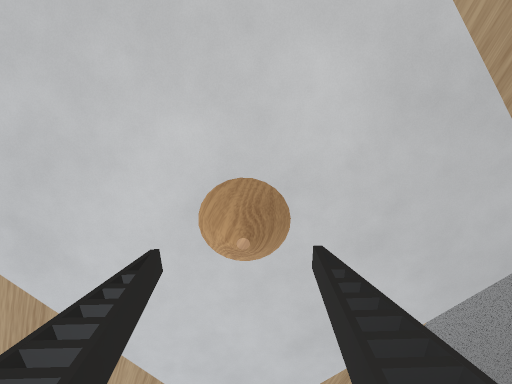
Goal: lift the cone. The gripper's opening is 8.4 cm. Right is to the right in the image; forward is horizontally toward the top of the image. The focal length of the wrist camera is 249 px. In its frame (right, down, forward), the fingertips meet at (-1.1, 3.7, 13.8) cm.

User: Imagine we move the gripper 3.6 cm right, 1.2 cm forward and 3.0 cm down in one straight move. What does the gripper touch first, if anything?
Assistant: The cone

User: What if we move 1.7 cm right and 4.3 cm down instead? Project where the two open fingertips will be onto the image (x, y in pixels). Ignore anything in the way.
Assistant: (206, 224) and (322, 221)

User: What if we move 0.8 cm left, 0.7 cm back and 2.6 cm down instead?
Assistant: (163, 246) and (290, 243)

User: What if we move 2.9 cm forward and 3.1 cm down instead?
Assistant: (171, 191) and (304, 189)
